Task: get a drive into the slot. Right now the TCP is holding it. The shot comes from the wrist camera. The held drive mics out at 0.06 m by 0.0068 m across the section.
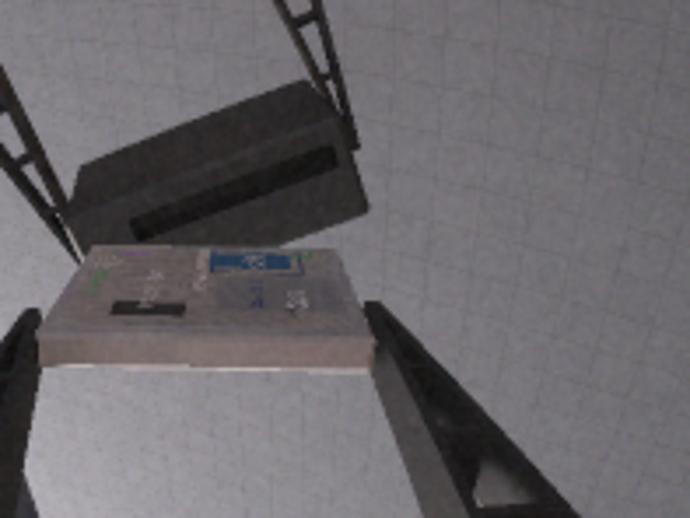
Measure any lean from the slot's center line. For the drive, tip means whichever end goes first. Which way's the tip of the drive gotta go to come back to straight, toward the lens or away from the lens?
Toward

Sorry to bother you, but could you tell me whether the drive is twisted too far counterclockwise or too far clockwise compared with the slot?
Clockwise

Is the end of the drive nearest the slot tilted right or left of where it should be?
right

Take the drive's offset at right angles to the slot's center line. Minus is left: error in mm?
-8 mm

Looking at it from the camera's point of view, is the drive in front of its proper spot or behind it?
behind

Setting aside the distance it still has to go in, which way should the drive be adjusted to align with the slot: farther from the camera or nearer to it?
Nearer

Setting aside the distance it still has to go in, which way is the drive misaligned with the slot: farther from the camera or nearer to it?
Farther
